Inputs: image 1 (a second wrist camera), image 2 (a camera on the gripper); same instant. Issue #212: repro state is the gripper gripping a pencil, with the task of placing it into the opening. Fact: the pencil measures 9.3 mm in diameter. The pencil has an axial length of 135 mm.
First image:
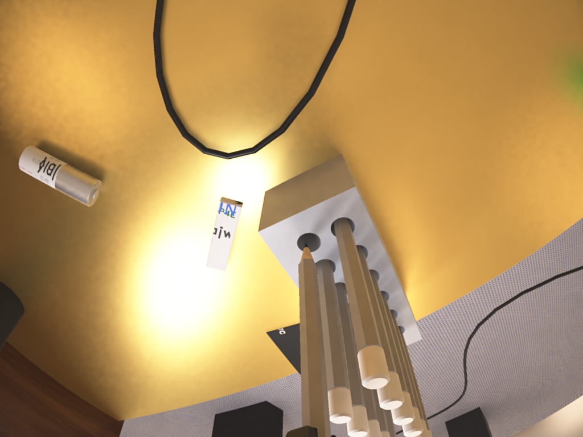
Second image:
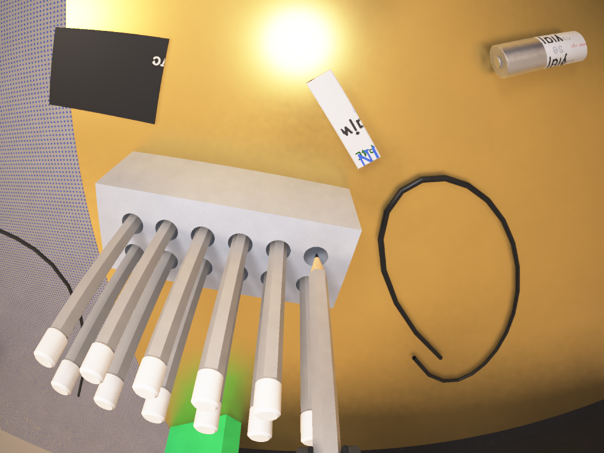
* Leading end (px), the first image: (306, 244)
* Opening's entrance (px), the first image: (309, 242)
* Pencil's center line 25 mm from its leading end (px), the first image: (307, 273)
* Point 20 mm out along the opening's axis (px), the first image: (310, 265)
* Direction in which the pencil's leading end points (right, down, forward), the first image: [0.00, -0.52, 0.86]
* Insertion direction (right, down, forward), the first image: [0.00, -0.51, 0.86]
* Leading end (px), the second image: (316, 254)
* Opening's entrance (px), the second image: (315, 256)
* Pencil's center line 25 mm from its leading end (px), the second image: (318, 284)
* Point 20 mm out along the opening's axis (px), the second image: (317, 280)
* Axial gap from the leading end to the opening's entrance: 0.2 mm
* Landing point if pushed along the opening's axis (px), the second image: (316, 254)
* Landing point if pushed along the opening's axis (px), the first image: (306, 244)

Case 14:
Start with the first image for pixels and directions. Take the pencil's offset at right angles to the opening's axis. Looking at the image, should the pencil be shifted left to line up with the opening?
No

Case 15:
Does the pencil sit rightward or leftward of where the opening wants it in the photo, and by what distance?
Leftward, 1.7 mm

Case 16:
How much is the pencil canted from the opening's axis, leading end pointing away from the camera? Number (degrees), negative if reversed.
-1

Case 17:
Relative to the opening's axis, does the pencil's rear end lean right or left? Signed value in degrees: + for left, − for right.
0

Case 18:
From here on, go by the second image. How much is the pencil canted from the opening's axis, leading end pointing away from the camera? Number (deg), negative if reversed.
0
